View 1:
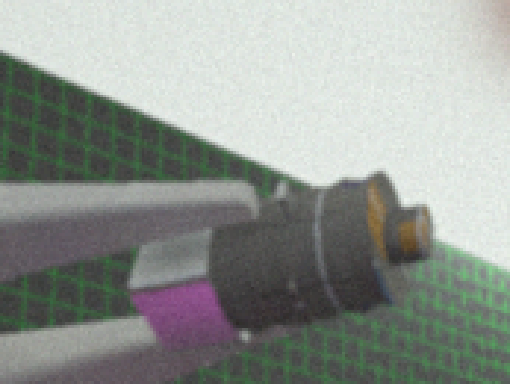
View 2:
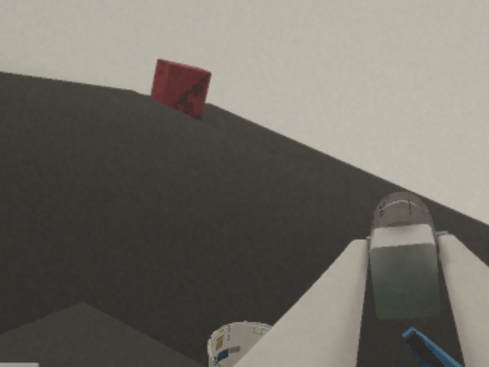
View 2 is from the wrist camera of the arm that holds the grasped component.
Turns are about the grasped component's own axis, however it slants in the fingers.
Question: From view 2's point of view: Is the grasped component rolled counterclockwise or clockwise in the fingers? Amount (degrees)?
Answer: Counterclockwise, 2.0°
